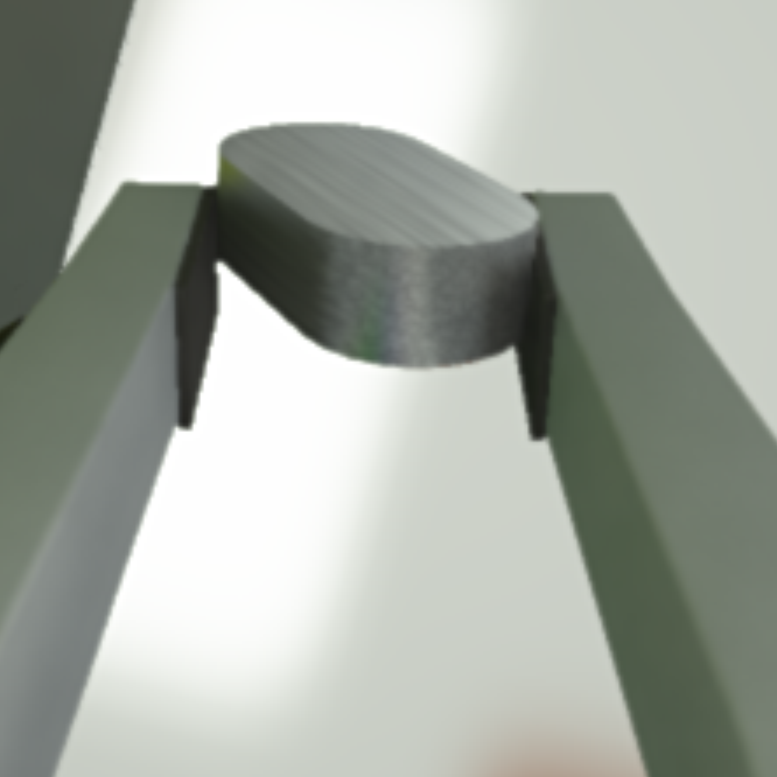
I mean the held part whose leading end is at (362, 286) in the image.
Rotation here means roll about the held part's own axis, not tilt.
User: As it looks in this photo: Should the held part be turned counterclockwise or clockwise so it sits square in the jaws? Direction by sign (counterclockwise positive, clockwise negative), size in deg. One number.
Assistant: -28
